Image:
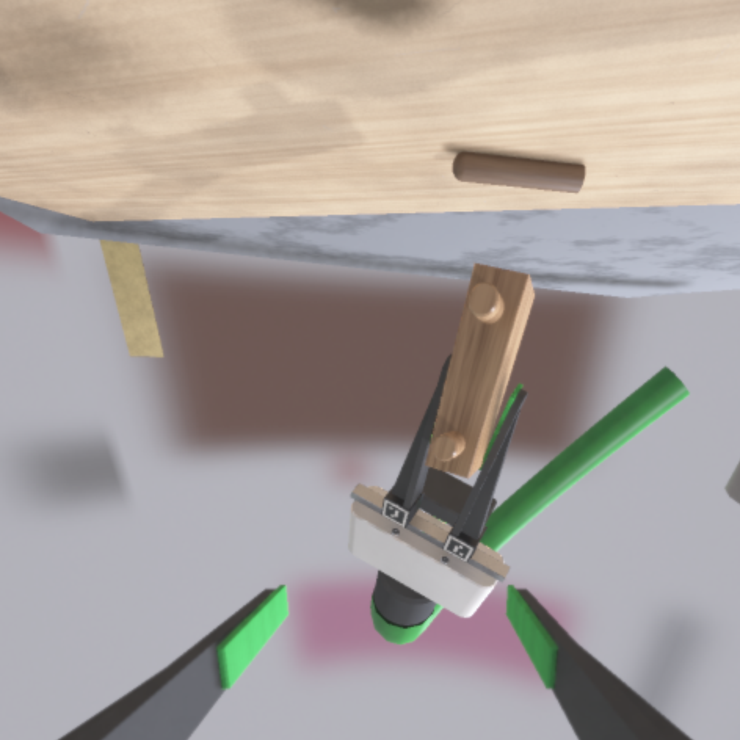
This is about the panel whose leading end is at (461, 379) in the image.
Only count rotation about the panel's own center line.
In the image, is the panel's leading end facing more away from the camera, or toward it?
toward

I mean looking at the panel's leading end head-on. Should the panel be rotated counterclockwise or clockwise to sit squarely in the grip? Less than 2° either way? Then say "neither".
clockwise

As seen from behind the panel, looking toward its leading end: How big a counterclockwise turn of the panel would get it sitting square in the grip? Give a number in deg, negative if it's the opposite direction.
11

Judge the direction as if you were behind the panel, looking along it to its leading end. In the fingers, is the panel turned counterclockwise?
no
